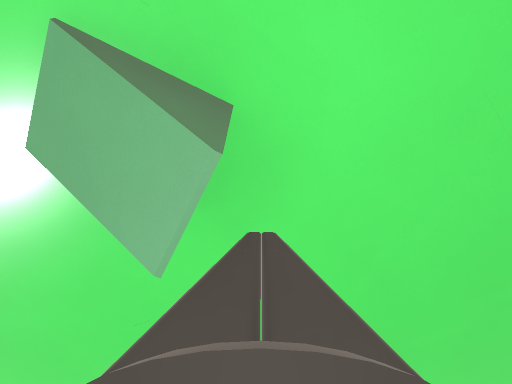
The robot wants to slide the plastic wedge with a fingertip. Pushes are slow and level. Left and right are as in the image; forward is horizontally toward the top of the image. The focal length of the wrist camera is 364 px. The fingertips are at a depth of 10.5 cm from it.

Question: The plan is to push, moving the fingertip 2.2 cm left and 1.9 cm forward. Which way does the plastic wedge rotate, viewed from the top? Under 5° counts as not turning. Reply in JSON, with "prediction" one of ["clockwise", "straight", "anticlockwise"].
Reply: {"prediction": "anticlockwise"}

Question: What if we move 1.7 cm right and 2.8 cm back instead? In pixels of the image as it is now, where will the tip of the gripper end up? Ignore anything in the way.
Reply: (311, 306)

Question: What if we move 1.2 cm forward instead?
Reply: (261, 201)

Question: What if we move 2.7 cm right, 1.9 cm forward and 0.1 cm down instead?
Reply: (365, 176)

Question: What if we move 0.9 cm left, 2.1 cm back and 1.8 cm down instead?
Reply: (235, 251)

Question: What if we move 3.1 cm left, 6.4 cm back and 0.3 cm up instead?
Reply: (176, 378)

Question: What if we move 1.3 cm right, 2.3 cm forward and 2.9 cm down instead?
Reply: (300, 124)
